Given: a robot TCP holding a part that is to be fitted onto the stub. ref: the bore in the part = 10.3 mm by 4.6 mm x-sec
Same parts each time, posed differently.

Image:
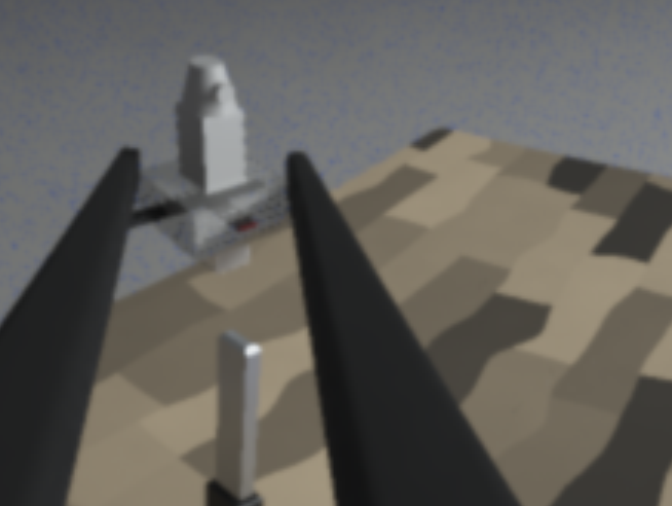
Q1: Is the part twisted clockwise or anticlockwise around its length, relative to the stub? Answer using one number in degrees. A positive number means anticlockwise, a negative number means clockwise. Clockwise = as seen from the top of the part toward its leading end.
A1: -6
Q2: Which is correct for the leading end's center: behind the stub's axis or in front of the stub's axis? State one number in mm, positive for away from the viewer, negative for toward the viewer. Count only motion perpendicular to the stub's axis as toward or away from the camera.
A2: +6
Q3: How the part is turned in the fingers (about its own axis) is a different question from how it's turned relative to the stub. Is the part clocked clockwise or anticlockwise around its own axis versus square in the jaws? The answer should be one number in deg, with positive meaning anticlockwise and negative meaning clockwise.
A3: +32
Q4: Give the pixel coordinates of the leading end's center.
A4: (216, 256)
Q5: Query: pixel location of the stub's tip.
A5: (239, 338)
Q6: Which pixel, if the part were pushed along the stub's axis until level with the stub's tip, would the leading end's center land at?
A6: (215, 323)
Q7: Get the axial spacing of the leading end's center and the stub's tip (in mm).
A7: 18 mm

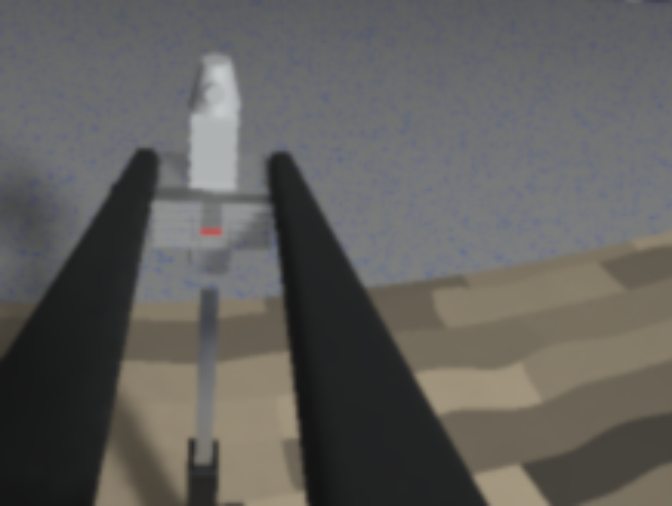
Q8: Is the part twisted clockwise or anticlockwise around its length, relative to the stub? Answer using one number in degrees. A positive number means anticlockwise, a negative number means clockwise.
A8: 0
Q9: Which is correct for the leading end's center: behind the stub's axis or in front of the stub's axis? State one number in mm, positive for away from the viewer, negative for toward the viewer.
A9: 0
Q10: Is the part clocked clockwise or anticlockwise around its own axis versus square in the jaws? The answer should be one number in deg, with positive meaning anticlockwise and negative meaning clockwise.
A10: 0
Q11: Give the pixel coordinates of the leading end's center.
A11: (210, 256)
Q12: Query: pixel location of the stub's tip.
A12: (209, 297)
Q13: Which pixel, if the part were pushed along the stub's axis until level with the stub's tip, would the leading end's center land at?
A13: (209, 297)
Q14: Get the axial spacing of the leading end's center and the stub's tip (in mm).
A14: 11 mm

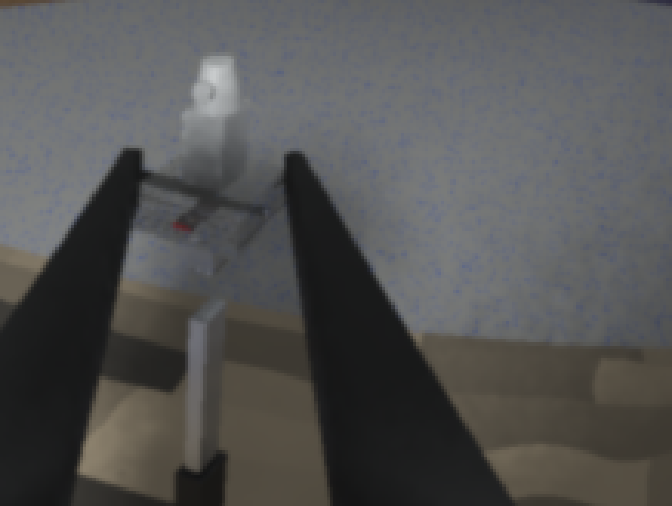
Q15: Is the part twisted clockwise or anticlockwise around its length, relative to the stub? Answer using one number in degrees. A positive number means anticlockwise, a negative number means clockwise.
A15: 0
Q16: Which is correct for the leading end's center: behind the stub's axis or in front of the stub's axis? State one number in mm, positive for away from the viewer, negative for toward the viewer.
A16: 0
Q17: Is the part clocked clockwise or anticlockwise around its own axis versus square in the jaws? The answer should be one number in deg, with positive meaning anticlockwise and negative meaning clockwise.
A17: -27
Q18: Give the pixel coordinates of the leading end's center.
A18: (210, 256)
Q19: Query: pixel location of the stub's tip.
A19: (208, 306)
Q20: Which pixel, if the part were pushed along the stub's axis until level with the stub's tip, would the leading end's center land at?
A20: (208, 307)
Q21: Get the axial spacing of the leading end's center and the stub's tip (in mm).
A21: 14 mm

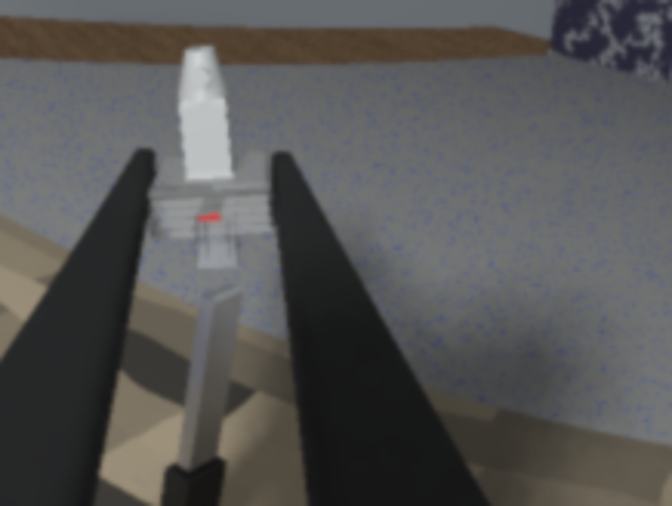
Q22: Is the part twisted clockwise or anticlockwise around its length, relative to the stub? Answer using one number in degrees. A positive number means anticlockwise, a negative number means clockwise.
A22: +39
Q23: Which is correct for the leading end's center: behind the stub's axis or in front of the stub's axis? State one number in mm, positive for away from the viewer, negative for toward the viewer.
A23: -1
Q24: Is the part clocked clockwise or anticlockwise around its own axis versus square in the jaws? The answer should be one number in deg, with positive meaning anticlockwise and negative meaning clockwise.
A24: -3
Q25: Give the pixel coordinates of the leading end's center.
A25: (219, 257)
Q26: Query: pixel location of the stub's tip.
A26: (222, 289)
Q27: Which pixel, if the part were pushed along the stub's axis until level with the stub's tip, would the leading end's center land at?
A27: (214, 291)
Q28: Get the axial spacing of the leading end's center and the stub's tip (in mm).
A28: 8 mm
